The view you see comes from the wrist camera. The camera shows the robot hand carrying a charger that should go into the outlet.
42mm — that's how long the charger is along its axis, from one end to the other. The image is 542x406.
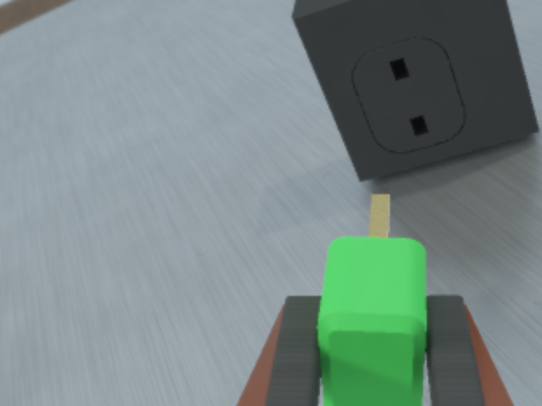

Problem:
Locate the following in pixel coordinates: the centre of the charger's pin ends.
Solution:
[380, 238]
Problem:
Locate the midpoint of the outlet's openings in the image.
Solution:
[409, 98]
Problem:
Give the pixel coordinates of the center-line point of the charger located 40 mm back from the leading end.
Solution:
[372, 378]
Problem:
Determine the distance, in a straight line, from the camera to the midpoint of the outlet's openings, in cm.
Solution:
25.3 cm
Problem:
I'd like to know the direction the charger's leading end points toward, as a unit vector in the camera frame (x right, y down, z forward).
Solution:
[0.07, -0.62, 0.78]
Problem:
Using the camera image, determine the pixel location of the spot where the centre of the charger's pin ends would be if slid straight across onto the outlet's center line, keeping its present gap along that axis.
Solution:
[423, 253]
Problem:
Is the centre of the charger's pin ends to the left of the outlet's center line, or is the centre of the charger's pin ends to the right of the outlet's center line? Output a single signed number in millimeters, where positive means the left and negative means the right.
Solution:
10
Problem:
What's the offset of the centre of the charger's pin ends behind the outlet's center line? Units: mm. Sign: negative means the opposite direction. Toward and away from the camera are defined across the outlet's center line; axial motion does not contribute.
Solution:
-5
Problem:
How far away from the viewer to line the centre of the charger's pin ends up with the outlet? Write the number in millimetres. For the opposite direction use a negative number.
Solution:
5
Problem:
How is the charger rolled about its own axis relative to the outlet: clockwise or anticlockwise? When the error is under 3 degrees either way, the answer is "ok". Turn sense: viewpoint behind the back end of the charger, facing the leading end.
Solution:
Clockwise
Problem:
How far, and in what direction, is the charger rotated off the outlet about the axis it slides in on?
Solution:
18 degrees clockwise
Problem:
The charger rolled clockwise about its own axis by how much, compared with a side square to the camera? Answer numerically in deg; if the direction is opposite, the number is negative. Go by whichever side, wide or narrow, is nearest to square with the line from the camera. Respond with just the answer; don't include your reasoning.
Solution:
-3
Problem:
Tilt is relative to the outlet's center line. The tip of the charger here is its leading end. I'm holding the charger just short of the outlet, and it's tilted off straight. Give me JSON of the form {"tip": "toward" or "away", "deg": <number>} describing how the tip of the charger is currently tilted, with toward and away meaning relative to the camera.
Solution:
{"tip": "toward", "deg": 5}
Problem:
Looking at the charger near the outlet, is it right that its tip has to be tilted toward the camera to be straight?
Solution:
No
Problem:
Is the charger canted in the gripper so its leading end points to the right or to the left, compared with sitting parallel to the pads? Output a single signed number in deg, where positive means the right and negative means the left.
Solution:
3
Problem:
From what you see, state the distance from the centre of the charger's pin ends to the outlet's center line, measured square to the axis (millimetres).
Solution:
11 mm
